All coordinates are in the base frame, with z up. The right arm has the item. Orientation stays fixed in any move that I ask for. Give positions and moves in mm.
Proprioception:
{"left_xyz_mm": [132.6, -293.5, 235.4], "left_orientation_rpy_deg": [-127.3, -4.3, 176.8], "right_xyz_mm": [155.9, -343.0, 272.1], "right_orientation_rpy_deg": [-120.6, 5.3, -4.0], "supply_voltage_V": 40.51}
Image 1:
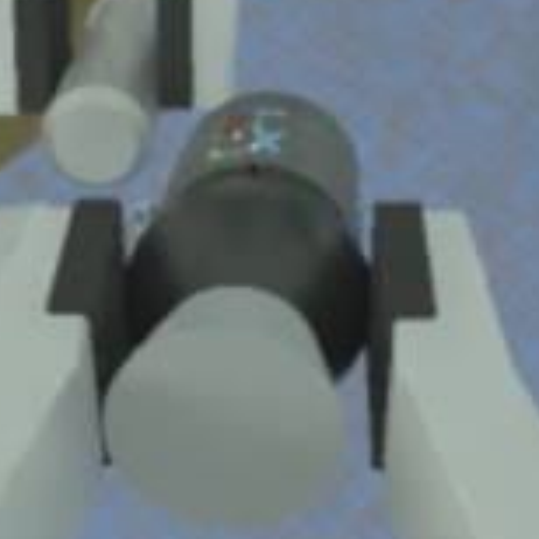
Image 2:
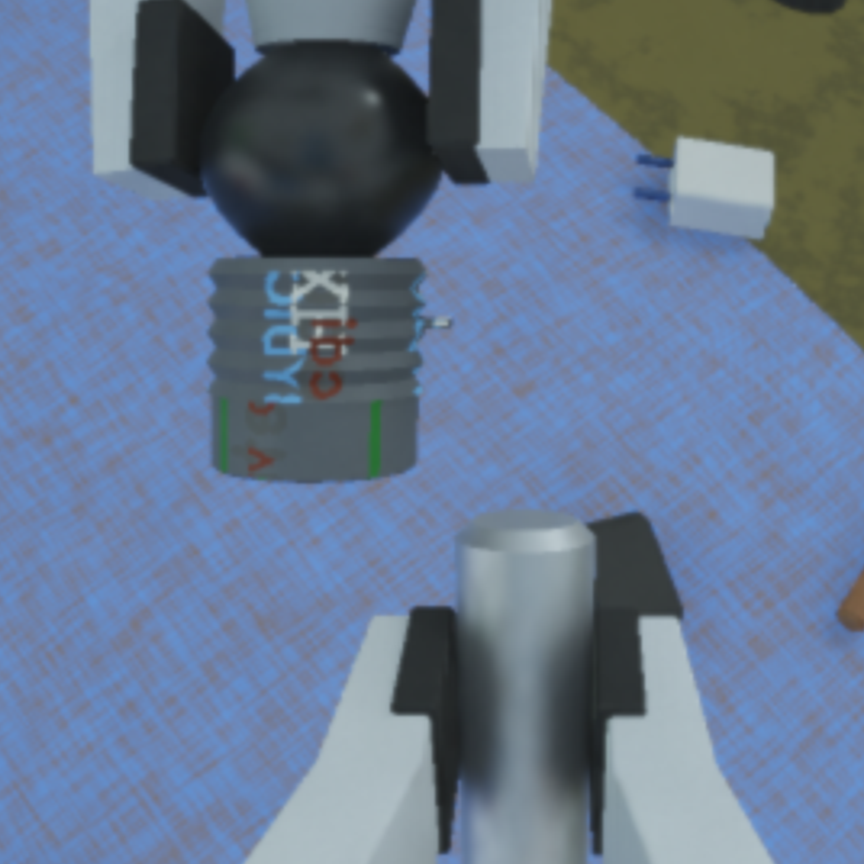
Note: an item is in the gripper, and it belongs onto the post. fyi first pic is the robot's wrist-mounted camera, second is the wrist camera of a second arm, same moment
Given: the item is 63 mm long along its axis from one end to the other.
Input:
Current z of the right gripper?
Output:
272.1
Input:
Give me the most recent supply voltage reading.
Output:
40.51 V
